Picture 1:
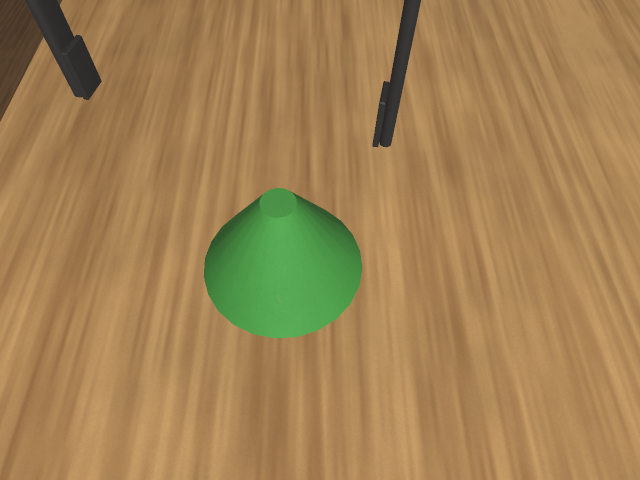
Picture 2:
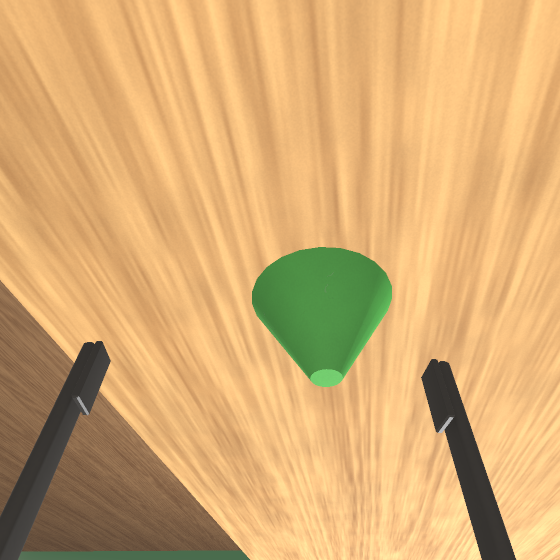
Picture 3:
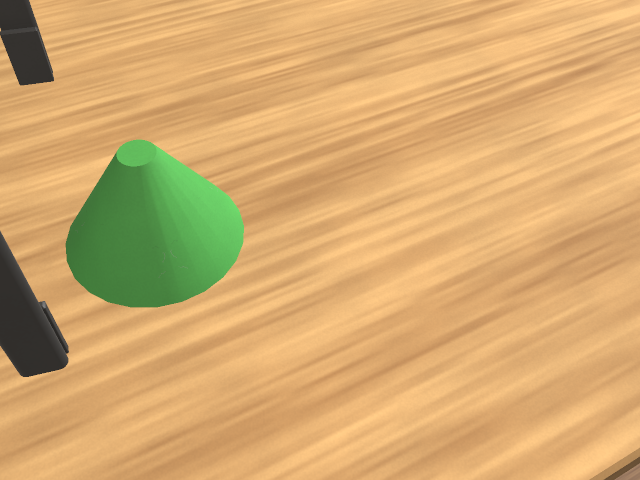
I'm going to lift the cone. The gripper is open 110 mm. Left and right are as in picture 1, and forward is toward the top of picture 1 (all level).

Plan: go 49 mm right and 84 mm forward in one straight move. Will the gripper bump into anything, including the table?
No.
